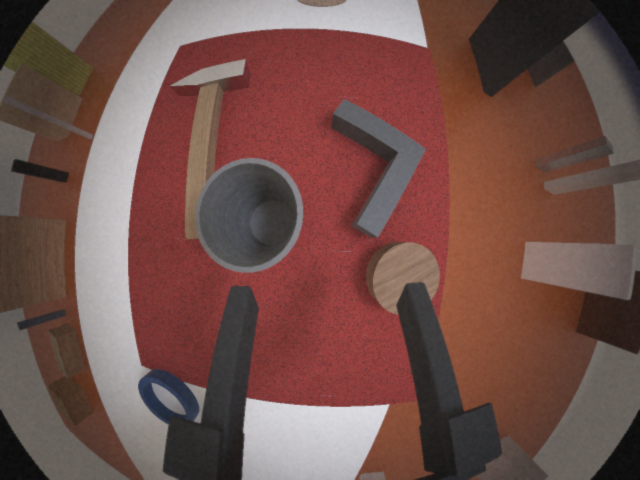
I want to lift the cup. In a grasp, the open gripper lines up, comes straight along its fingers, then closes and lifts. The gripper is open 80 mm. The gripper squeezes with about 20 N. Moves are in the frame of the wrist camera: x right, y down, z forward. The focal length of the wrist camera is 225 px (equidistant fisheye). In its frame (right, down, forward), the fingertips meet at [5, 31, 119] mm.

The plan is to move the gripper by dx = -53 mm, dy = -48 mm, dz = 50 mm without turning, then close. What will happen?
It's held firmly, and lifts cleanly.

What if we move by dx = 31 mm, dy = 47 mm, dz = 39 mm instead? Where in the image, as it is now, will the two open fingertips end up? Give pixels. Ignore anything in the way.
[313, 343] and [413, 336]

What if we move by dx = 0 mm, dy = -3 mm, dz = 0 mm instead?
[256, 290] and [399, 287]

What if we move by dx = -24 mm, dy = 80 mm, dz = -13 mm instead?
[227, 414] and [354, 420]

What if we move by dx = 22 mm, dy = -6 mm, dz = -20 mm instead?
[290, 295] and [452, 287]

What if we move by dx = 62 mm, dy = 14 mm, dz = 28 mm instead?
[359, 306] and [458, 296]

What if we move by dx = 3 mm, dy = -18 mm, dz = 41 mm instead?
[274, 257] and [384, 255]

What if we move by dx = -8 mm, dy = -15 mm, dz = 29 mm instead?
[255, 263] and [374, 261]

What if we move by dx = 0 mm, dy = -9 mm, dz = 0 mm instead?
[255, 279] and [400, 276]
